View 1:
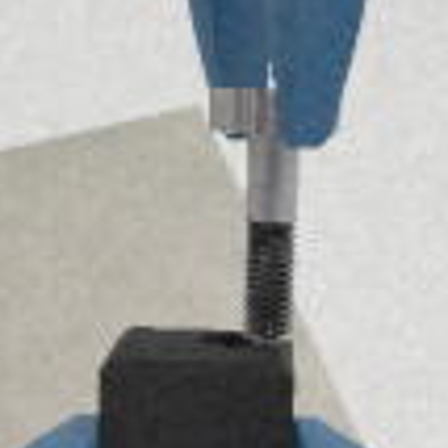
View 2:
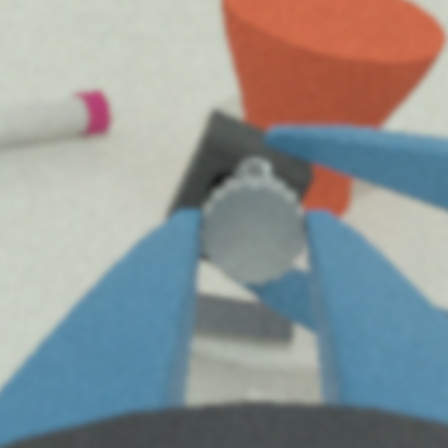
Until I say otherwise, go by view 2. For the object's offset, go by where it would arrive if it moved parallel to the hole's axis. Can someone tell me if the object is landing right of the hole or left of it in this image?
It's landing right of it.
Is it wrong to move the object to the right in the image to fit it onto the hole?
Yes
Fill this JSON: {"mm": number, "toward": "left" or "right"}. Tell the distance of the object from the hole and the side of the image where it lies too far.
{"mm": 5.6, "toward": "right"}
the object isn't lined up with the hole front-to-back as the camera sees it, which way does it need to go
back, away from the camera
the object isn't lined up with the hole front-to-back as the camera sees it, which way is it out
forward, toward the camera
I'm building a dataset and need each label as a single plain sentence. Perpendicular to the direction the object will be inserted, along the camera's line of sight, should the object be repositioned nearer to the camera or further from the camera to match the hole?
It should be repositioned further from the camera.
